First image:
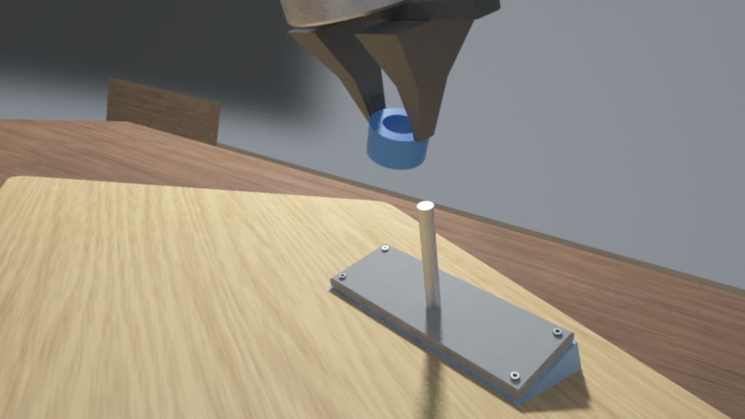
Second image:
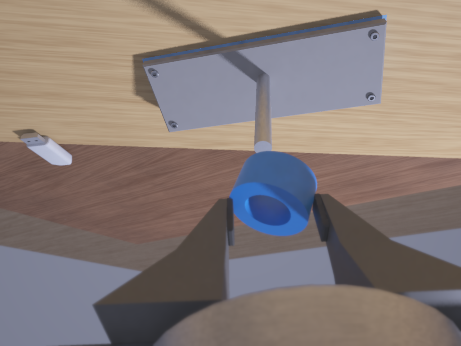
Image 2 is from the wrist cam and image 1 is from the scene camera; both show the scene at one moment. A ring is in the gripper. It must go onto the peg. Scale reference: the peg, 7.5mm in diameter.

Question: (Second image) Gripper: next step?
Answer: Swing the ring's rear end 16° right and 4° towards the camera, pivoting on its leading end. Move the ring 0.6 cm left and 0.9 cm away from the camera. Then slide it straight on.
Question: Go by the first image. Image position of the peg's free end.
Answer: [425, 205]
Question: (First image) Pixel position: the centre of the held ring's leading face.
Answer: [395, 152]
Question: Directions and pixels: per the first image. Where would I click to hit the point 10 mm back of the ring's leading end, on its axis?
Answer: [399, 132]
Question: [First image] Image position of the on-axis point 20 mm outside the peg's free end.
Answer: [422, 166]
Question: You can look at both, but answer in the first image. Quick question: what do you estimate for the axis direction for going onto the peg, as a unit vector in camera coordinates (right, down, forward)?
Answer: [0.12, 0.86, 0.50]
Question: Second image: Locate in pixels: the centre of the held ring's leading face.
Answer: [278, 178]
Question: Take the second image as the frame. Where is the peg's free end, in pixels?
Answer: [262, 148]
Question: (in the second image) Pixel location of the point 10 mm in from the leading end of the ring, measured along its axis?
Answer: [271, 200]
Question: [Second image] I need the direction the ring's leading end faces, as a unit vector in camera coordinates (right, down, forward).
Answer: [0.34, -0.70, 0.63]
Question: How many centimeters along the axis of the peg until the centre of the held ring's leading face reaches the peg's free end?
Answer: 2.8 cm
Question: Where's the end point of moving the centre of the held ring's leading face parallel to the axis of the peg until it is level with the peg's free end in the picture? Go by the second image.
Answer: [276, 130]
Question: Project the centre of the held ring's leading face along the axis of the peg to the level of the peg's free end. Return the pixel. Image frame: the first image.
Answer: [402, 208]
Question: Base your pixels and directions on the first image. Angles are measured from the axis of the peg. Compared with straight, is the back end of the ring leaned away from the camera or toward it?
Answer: Toward the camera
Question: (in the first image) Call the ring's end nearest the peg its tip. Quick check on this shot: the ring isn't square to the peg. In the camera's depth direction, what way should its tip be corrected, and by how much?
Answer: Toward the camera, 10°
